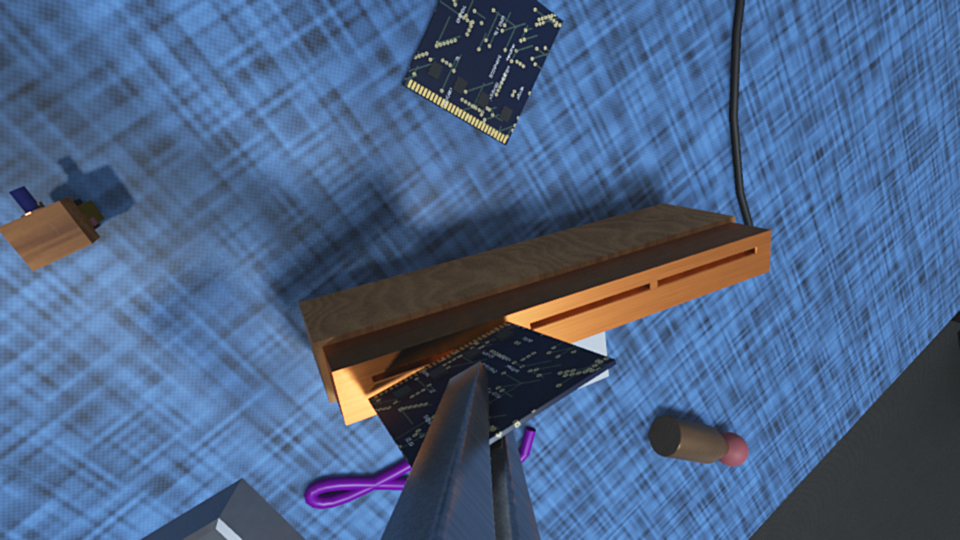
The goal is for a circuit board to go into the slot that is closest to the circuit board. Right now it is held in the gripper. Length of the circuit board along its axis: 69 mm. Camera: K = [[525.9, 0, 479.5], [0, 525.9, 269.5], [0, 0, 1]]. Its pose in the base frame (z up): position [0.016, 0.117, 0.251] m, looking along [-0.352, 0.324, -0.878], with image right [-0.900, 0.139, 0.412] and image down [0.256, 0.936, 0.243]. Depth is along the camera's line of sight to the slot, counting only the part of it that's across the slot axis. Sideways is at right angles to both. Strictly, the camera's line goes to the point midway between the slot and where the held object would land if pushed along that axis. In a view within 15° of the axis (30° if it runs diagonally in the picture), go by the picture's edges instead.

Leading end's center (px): [441, 359]
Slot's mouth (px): [451, 353]
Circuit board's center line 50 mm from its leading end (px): [496, 397]
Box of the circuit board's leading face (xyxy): [369, 322, 506, 401]
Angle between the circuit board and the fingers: 27°
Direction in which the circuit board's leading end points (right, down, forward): [-0.38, -0.06, 0.92]
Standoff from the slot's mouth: 1.4 mm
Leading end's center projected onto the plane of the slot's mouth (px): [440, 358]
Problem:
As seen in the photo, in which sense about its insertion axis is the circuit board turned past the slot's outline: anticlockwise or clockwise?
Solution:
anticlockwise
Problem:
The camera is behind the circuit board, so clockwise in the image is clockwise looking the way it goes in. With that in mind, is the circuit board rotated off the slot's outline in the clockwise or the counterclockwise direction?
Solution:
It's rotated off in the counterclockwise direction.
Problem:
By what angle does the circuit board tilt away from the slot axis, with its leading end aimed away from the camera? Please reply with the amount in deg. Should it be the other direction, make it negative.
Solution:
+9
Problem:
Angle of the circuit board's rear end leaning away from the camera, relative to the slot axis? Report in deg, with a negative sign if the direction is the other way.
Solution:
-9
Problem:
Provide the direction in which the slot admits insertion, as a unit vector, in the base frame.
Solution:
[0.00, 0.00, -1.00]
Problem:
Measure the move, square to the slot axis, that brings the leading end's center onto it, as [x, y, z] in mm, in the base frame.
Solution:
[-4.8, -0.3, 0.0]
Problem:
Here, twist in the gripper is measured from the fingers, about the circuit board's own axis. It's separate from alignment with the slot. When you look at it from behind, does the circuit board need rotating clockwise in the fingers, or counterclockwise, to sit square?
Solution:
counterclockwise
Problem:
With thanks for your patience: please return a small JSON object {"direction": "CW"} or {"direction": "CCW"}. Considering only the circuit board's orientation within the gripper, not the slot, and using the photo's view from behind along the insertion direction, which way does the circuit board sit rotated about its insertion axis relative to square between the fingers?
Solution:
{"direction": "CW"}
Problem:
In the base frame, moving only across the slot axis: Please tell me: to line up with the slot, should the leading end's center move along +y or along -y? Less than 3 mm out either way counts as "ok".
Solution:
ok
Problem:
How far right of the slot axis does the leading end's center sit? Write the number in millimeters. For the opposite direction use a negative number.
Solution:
-4.4
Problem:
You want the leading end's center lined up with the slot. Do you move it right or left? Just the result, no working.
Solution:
Right
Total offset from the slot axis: 4.8 mm
